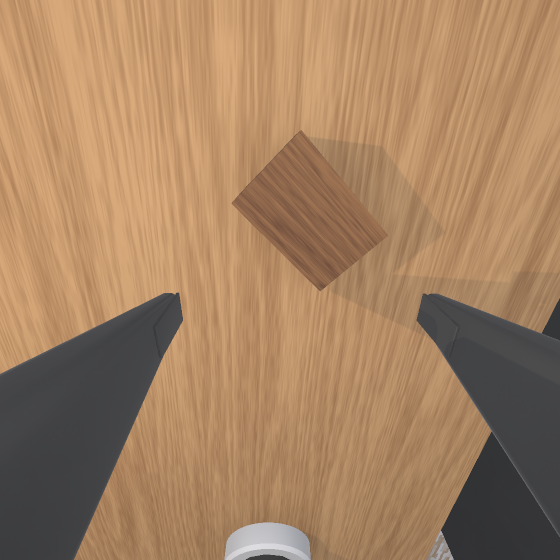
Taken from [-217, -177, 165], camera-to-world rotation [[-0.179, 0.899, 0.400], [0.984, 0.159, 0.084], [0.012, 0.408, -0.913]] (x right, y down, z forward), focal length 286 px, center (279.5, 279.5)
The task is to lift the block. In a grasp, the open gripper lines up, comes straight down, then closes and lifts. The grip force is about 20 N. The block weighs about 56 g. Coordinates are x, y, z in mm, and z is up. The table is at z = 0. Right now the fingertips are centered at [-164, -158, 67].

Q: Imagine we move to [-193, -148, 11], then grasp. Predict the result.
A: It's held firmly, and lifts cleanly.

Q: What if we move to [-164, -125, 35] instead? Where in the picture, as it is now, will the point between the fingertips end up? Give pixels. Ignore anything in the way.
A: [360, 285]

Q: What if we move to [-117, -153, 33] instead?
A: [287, 348]

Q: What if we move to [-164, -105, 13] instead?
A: [383, 274]

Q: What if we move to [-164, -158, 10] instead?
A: [293, 258]
